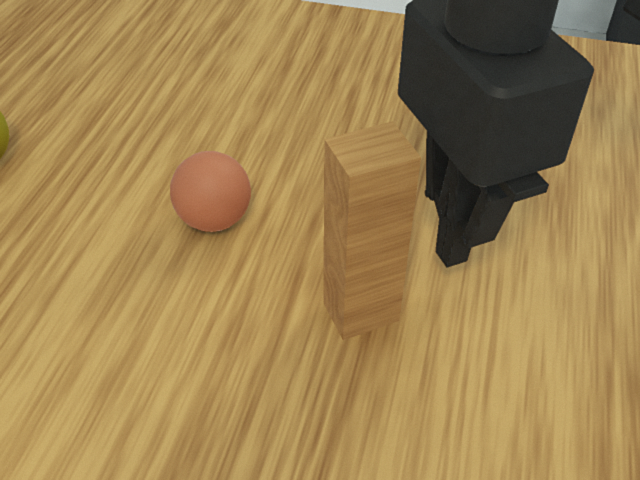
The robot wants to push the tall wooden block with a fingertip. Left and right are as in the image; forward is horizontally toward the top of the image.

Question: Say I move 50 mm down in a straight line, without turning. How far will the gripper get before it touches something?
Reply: About 27 mm
